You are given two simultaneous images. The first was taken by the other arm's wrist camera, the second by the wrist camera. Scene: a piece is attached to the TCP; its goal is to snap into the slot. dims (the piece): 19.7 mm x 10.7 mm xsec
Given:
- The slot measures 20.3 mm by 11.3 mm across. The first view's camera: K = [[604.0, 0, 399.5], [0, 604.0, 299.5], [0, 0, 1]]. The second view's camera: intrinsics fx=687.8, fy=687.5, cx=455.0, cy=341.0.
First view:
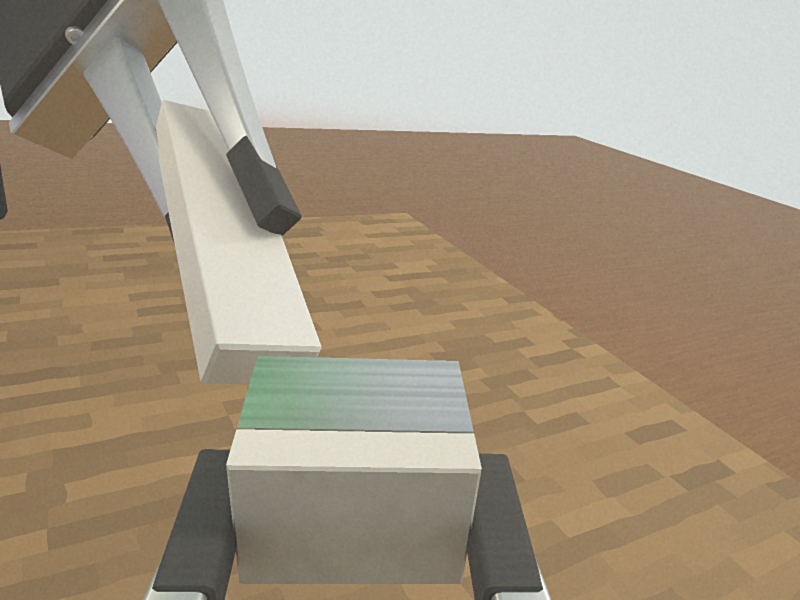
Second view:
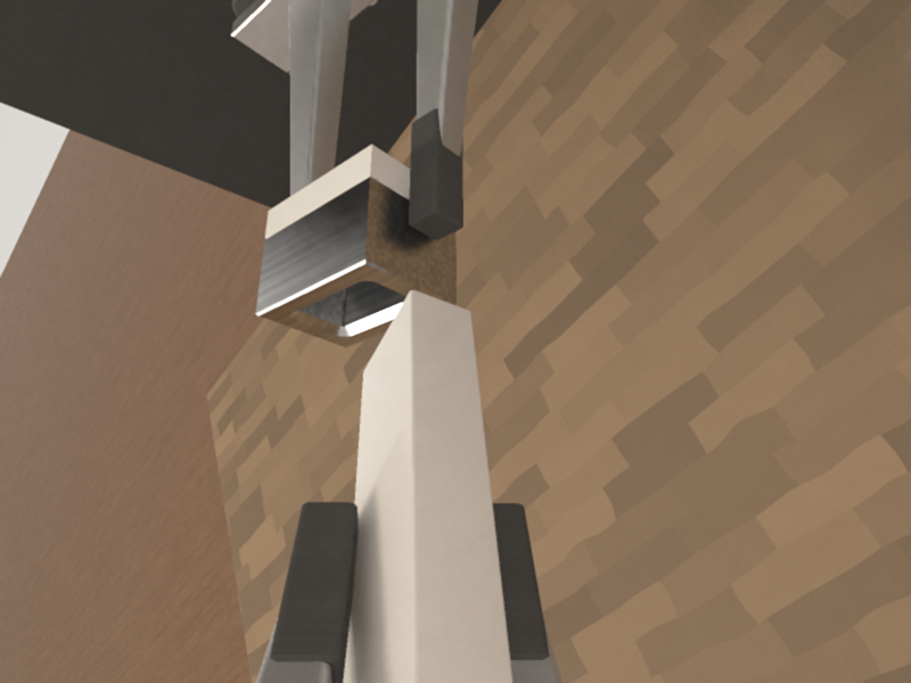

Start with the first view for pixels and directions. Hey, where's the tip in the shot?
(263, 367)

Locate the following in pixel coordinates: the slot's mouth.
(357, 412)

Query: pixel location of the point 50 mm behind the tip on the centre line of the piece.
(217, 199)

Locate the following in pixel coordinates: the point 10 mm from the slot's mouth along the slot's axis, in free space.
(358, 376)

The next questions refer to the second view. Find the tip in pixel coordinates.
(415, 340)

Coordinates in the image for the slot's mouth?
(354, 311)

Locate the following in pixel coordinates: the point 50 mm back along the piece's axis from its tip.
(420, 634)

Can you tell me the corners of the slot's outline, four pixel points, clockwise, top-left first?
(296, 316), (368, 284), (414, 305), (342, 334)

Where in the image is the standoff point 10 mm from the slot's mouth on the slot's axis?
(351, 360)

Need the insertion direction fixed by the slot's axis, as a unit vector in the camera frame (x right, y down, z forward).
[0.00, -0.92, 0.39]

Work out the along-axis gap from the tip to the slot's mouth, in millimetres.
11.0 mm

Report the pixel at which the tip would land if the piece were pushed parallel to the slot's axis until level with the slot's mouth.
(416, 281)

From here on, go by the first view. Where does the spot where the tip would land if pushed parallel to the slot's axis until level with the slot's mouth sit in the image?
(253, 407)

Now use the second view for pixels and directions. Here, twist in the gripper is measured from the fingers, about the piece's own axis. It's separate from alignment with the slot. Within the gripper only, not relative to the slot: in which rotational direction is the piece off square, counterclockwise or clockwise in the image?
Clockwise

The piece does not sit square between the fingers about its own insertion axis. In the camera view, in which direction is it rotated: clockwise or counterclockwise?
Clockwise

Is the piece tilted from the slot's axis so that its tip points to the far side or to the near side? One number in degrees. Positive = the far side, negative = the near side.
+26

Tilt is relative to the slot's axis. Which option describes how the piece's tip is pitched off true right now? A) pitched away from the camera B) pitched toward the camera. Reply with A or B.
A

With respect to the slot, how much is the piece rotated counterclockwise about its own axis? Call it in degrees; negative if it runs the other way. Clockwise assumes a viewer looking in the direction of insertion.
+20

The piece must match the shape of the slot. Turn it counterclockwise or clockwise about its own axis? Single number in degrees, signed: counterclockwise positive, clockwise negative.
-20

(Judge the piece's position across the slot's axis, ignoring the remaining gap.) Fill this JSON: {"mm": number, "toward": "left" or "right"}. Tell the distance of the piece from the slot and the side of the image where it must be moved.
{"mm": 10.9, "toward": "left"}

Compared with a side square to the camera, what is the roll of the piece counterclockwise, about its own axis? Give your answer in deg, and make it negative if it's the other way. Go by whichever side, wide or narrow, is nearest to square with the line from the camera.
-26

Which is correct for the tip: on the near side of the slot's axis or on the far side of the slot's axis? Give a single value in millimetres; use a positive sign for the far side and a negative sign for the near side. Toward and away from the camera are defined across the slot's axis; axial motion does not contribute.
-13.2

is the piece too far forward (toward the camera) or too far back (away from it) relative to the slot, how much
too far forward, 13.2 mm
